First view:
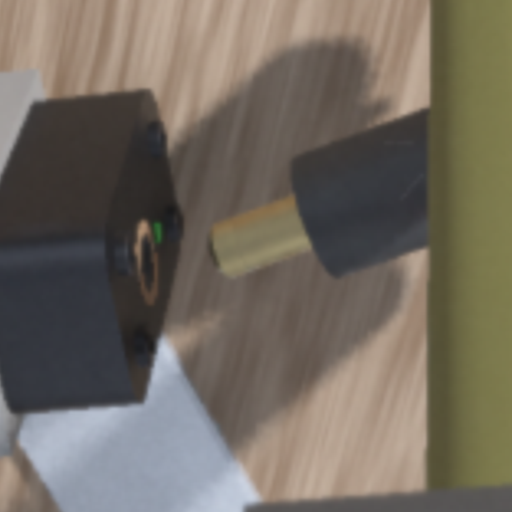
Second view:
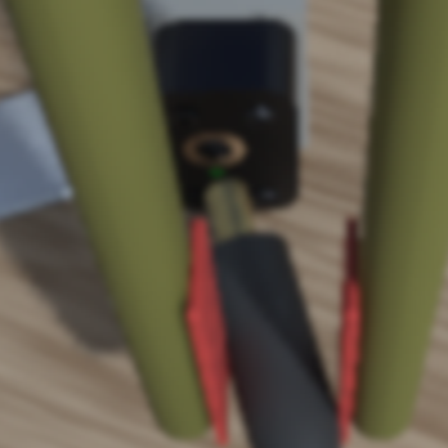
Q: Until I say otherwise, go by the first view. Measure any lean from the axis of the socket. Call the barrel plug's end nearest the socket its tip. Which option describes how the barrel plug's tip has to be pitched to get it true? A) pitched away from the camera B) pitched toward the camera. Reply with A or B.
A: B
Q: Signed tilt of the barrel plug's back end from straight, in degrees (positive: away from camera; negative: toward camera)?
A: -8°
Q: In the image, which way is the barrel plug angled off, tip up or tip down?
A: Tip down
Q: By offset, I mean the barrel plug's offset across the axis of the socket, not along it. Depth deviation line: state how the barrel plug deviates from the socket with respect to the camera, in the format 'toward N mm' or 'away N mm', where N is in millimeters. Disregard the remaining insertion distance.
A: toward 3 mm
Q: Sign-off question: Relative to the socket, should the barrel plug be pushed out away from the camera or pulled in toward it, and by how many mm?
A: Out away from the camera, 3 mm
